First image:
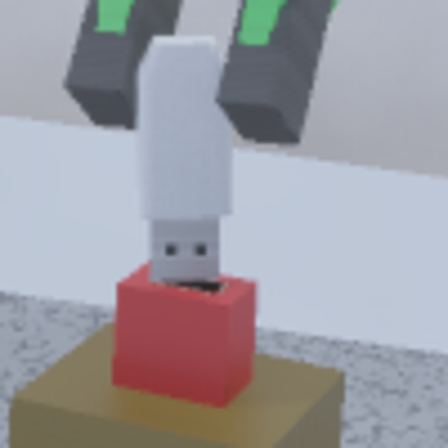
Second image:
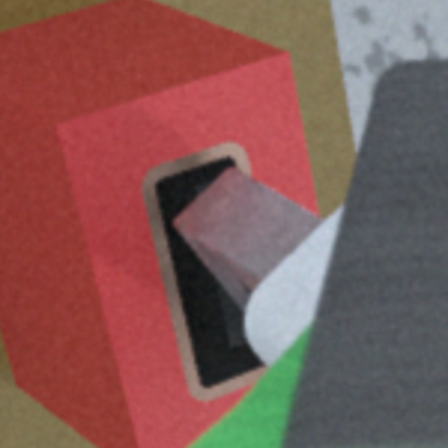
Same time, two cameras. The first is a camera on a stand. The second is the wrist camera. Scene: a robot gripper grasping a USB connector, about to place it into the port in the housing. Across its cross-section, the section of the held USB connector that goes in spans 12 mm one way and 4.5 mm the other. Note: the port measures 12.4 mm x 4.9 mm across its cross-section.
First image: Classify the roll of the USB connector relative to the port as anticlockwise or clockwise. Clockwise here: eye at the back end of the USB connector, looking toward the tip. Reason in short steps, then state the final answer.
Across its tip, its midline runs from (150, 278) to (219, 276)
Matched to the port, that would run from (153, 273) to (217, 281)
So it's rolled about 26° anticlockwise
Answer: anticlockwise

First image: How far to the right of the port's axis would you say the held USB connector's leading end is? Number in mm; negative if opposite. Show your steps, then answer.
Tip at (185, 277), port at (188, 282)
Gap along the axis ≈ 1.6 mm
Pushed straight in, it lands at (184, 286)
Its miss has a component of 3.2 px to the left
Scale that way ≈ 5.76 px/mm
Offset = 3.2 / 5.76 = 0.6 mm
Answer: -0.6

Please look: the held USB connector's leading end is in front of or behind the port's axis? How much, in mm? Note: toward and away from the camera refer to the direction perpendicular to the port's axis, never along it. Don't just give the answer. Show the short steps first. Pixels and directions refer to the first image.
The first image: tip at (185, 277), port at (188, 282)
The second image: tip at (260, 268), port at (217, 274)
Let g be the gap along the axis, d the offset away from the first image's camera, and s the offset to the right in the first image
s ≈ -0.6 mm
In the first image it looks 0.8 mm out along the axis: 0.94 g + 0.34 d = 0.8
In the second image it looks -1.4 mm across the axis (down is positive): 0.92 d - 0.39 s = -1.4
Solving: g = 1.5 mm, d = -1.8 mm
Answer: in front, 1.8 mm

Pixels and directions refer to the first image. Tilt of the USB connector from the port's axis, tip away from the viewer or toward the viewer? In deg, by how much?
toward, 1°

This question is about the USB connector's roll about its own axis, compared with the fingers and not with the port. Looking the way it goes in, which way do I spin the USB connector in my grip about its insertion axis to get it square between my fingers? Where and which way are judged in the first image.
Clockwise

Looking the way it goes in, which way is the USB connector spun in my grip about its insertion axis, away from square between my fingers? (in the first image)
Counterclockwise

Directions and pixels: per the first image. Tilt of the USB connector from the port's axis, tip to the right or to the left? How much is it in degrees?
right, 3°

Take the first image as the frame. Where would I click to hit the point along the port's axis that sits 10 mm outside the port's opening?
(191, 227)

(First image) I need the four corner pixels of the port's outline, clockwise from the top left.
(149, 280), (161, 272), (226, 284), (215, 293)

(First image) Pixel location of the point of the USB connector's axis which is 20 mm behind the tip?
(184, 165)

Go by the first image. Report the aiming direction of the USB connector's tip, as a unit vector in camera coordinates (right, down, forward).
[0.00, 0.99, 0.13]

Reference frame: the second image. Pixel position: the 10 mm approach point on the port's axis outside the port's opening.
(309, 327)

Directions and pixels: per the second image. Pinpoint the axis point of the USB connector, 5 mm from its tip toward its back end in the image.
(307, 299)

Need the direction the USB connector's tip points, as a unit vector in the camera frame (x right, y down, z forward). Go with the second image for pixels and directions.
[-0.61, -0.43, 0.66]

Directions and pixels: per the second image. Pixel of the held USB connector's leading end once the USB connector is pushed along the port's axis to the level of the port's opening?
(246, 261)

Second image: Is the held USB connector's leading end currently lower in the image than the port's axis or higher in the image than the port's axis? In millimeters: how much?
higher, 1.4 mm

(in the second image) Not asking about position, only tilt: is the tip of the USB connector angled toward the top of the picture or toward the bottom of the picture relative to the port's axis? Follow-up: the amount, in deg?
up, 3°
